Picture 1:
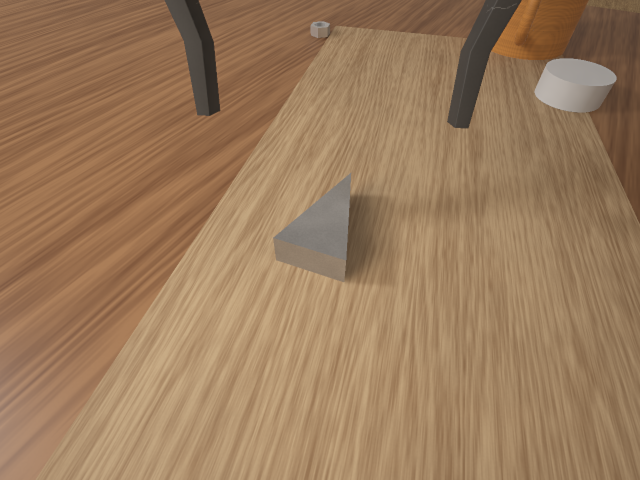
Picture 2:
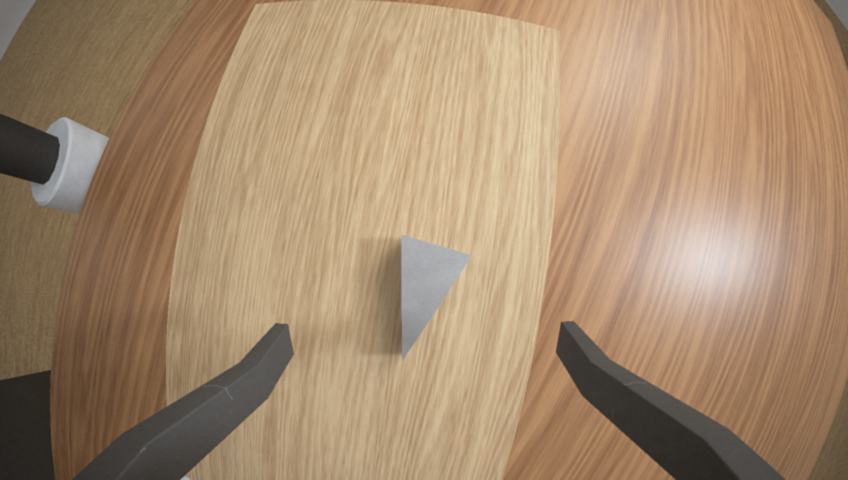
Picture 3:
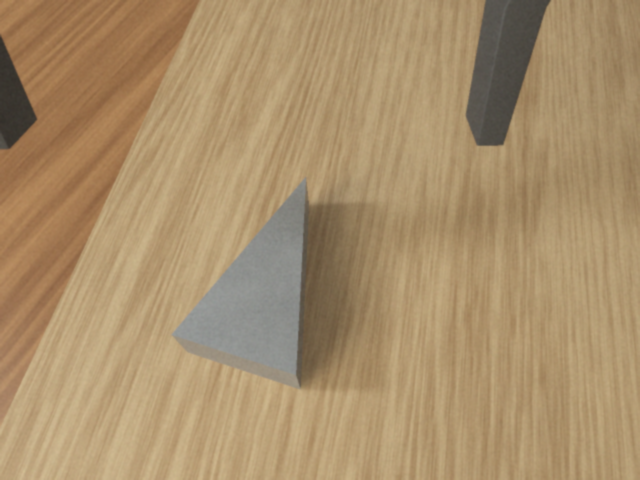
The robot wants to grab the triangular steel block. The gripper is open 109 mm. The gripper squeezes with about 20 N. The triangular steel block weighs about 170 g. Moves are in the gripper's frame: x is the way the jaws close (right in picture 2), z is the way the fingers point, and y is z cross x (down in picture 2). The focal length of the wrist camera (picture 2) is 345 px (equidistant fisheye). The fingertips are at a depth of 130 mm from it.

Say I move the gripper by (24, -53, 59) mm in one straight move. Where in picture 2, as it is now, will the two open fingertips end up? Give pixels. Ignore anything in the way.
(364, 190) and (569, 191)

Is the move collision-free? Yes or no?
Yes

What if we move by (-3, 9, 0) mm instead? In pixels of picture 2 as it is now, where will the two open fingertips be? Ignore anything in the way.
(287, 357) and (547, 356)

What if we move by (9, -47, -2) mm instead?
(294, 226) and (595, 224)
